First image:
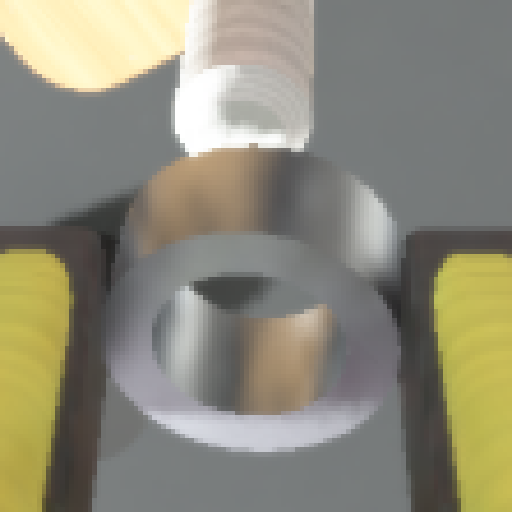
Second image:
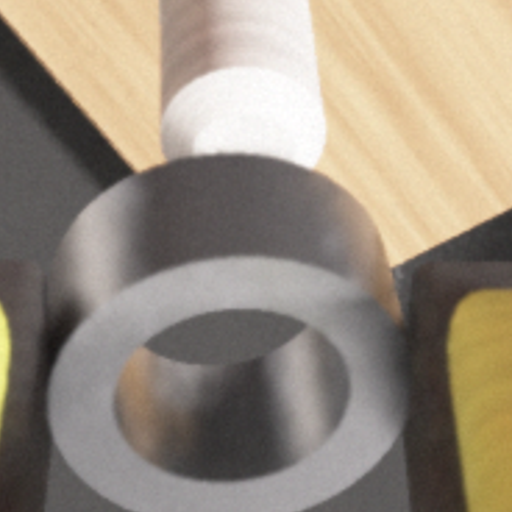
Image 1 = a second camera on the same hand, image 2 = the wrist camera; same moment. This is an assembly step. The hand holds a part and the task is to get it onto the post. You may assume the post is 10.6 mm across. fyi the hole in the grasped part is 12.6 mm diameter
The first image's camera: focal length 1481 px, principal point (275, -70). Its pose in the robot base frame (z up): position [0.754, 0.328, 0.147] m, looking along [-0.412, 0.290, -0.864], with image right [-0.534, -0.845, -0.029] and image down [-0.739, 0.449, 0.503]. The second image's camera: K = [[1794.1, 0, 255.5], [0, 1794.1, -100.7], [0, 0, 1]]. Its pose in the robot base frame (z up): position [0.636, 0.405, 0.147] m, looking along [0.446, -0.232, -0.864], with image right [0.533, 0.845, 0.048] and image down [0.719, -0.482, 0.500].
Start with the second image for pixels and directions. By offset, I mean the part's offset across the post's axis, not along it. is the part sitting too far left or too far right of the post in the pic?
too far left
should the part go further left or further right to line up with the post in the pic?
further right
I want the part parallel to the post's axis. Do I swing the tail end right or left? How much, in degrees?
left, 2.8 degrees
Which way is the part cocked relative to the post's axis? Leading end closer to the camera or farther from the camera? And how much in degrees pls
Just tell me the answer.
0.0 degrees
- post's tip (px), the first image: (242, 135)
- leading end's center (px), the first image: (261, 252)
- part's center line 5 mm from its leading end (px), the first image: (254, 304)
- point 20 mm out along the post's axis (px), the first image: (226, 329)
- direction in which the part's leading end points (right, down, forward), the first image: [0.08, -0.50, 0.86]
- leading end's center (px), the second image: (219, 284)
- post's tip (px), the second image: (243, 155)
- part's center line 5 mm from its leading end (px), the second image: (226, 346)
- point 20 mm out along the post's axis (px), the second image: (259, 389)
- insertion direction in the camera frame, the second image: [-0.05, -0.50, 0.86]
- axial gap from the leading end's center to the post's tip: 12 mm
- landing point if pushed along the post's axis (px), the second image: (213, 150)
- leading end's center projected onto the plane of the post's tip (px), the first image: (267, 141)
